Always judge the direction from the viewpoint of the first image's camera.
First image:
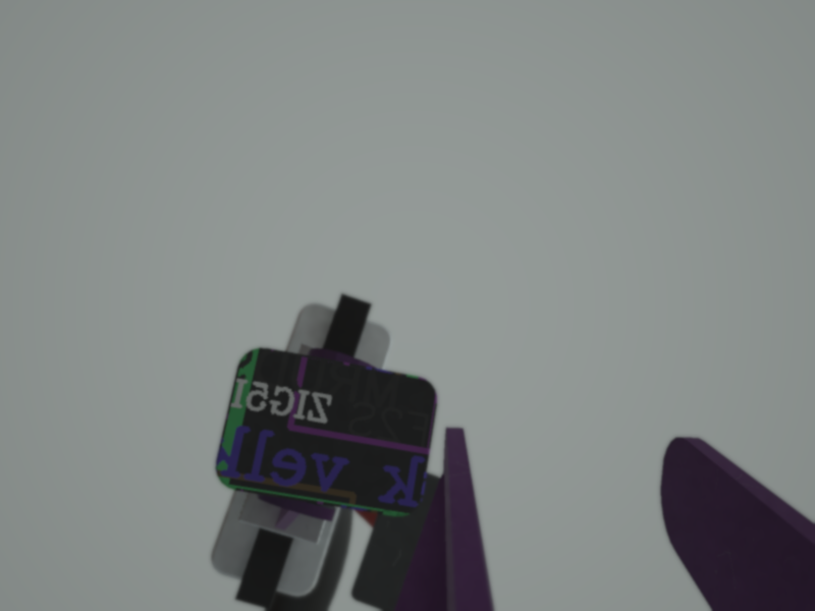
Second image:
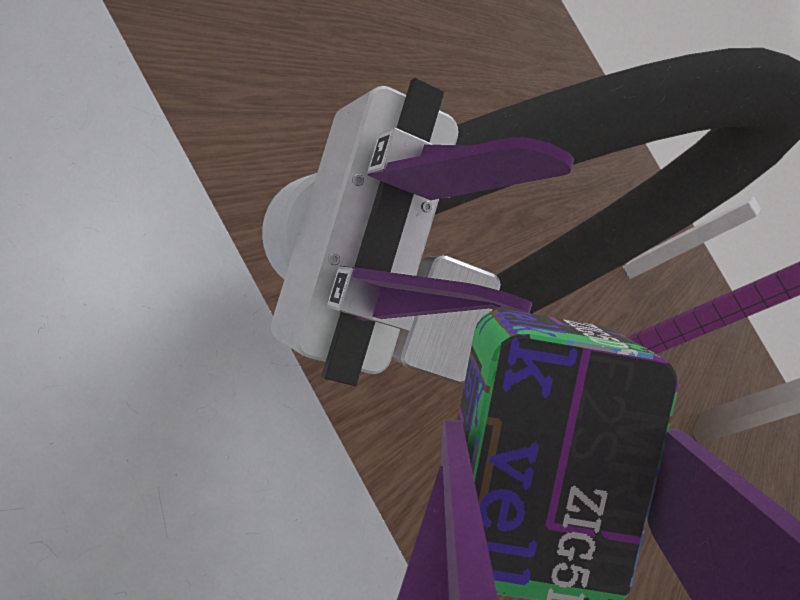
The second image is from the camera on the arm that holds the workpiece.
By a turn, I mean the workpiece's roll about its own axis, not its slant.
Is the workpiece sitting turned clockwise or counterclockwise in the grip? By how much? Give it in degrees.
Counterclockwise, 7.7°
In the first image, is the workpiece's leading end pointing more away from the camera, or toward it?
Toward
